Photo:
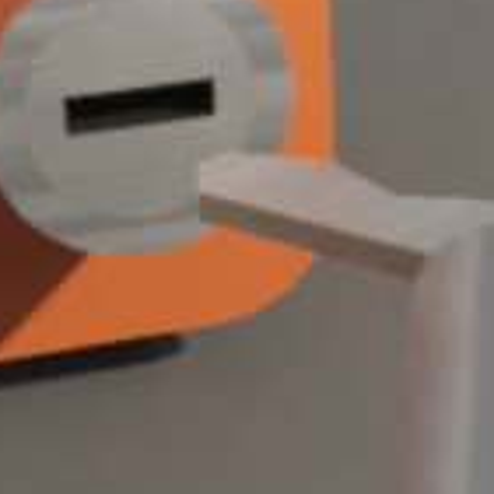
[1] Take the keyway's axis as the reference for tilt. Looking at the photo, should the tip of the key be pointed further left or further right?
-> It should be pointed further right.
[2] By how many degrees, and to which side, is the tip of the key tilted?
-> 30.8° to the left
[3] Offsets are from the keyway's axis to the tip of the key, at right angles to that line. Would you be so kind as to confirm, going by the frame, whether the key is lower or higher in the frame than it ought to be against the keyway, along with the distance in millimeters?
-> Higher, 0.6 mm
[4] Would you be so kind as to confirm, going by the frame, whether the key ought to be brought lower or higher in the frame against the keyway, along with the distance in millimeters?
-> Lower, 0.6 mm
